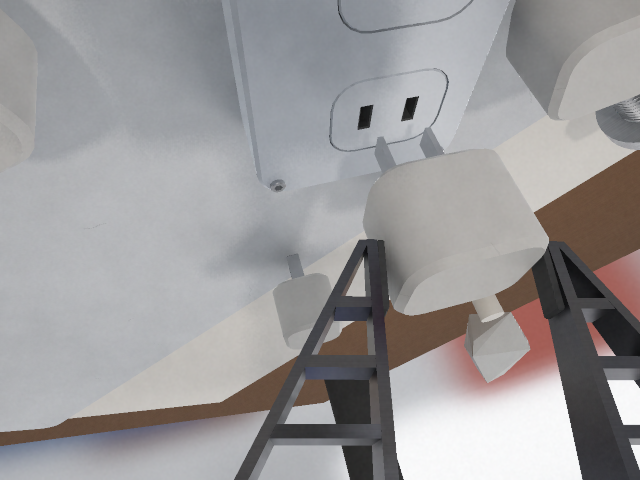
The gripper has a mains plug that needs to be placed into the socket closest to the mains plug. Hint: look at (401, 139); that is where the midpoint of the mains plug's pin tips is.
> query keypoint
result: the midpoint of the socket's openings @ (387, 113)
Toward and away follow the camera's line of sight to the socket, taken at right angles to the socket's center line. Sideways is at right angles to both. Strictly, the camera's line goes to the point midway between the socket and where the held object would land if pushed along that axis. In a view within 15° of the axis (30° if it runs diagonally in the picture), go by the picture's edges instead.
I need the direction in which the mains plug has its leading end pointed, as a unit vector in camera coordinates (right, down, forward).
[-0.27, -0.84, 0.47]
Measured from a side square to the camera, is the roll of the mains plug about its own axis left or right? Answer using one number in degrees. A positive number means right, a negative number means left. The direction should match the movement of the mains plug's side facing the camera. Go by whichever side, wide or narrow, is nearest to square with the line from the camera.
+26.6
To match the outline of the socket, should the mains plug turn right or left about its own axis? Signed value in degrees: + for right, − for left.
0.0
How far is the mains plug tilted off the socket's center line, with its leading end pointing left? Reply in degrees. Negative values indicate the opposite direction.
-0.2
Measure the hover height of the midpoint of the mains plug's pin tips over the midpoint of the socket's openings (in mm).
10
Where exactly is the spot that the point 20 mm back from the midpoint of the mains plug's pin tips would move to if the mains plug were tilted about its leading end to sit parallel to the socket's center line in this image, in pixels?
(431, 201)
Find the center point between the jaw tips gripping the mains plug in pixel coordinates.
(458, 246)
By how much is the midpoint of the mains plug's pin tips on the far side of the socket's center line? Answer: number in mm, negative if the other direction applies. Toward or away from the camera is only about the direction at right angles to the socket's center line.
0
